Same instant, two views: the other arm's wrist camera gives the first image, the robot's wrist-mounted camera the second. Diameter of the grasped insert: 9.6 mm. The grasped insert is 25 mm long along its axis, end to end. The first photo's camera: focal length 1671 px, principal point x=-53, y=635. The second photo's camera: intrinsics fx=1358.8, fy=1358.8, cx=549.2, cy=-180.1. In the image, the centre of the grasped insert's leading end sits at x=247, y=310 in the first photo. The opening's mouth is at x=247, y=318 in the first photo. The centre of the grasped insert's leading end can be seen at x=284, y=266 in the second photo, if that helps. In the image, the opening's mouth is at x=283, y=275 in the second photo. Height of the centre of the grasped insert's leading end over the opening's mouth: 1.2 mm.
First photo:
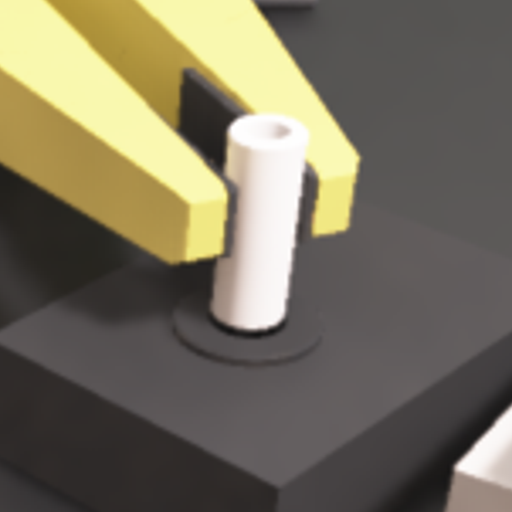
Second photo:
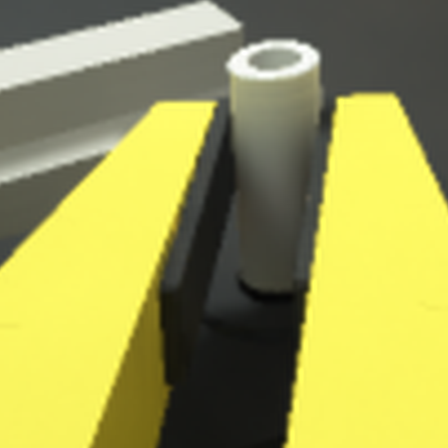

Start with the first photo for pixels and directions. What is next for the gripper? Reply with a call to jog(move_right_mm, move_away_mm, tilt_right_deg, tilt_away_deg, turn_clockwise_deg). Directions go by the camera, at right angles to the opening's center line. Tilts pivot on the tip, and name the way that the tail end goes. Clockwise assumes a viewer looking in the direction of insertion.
jog(0.1, 0.0, 0, 0, 0)
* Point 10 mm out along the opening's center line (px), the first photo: x=255, y=251
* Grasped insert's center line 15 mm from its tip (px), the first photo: x=259, y=207
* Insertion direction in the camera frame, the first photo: [0.01, 0.76, 0.65]
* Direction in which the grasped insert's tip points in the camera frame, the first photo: [0.01, 0.76, 0.65]
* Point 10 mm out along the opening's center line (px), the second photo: x=280, y=196
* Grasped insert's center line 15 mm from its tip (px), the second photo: x=278, y=146
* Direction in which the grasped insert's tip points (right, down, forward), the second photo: [-0.01, 0.97, 0.25]
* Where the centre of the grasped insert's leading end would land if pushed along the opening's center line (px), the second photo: x=284, y=276
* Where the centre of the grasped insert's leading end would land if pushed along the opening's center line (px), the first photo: x=246, y=317
